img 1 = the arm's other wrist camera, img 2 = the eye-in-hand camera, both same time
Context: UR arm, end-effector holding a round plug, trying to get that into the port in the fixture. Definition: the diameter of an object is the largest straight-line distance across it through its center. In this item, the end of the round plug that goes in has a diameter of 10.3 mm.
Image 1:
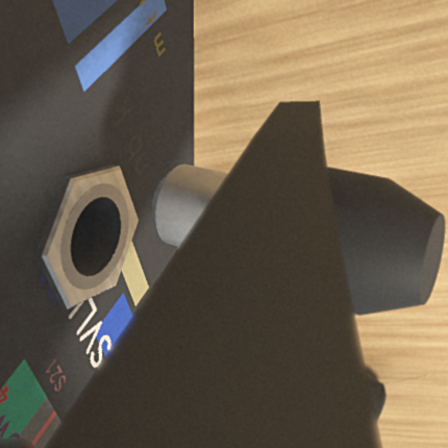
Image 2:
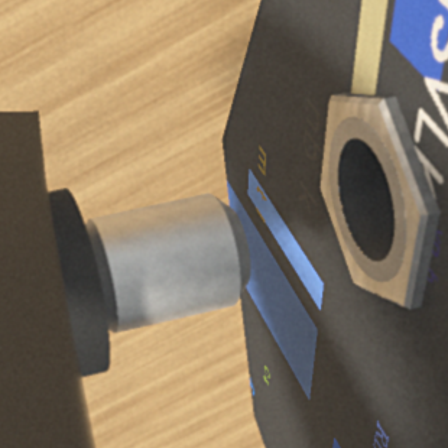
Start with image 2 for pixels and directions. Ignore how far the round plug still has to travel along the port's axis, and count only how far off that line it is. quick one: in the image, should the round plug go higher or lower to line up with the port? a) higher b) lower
a
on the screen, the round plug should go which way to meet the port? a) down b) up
b
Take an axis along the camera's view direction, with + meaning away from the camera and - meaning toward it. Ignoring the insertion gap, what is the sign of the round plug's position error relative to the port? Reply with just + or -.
+
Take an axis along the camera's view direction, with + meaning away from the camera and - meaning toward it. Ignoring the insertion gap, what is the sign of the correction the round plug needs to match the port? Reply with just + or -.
-
